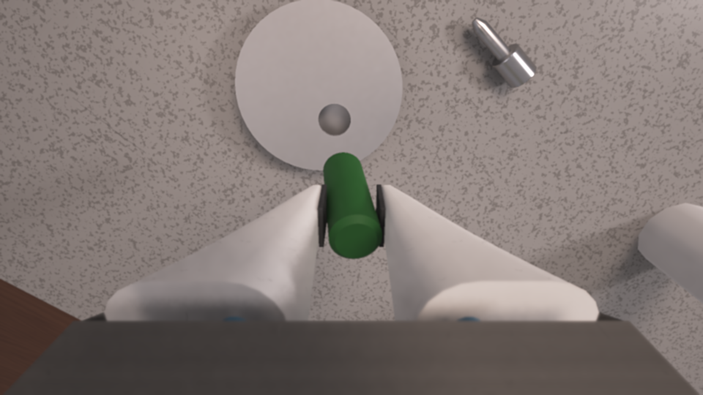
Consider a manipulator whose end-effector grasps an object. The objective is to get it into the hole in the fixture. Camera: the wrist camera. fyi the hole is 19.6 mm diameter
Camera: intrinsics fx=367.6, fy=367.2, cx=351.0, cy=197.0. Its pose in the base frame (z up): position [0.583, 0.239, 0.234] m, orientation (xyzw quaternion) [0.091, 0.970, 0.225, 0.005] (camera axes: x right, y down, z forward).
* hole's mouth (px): (334, 120)
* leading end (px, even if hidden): (342, 168)
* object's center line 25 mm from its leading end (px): (347, 197)
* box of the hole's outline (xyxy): [318, 103, 350, 135]
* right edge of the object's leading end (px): (357, 168)
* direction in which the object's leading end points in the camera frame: [-0.10, -0.48, 0.87]

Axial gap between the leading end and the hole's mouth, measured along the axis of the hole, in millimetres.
Hard to tell from nearly end-on: probably 64 to 87 mm. A side view would help.
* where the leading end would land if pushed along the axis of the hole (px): (341, 124)
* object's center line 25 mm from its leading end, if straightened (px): (342, 193)

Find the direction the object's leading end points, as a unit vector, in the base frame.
[0.06, -0.07, -1.00]

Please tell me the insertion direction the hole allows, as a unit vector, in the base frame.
[0.00, 0.00, -1.00]

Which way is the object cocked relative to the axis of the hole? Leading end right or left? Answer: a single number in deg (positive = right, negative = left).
-4

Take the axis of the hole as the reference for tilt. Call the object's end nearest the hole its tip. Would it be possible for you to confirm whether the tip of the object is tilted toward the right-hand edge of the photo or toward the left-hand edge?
It is tilted toward the left-hand edge.

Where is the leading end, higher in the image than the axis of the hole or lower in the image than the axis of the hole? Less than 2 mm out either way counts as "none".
lower

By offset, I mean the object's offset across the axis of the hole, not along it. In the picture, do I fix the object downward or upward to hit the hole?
Fix it upward in the picture.

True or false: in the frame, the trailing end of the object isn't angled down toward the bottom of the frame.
False

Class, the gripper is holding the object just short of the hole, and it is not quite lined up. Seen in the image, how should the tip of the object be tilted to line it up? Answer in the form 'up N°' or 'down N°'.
down 3°

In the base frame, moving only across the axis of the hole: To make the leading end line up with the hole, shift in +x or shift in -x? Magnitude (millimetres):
3.6 mm +x

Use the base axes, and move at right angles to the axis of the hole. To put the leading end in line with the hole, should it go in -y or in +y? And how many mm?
3.3 mm -y
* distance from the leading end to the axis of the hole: 4.8 mm
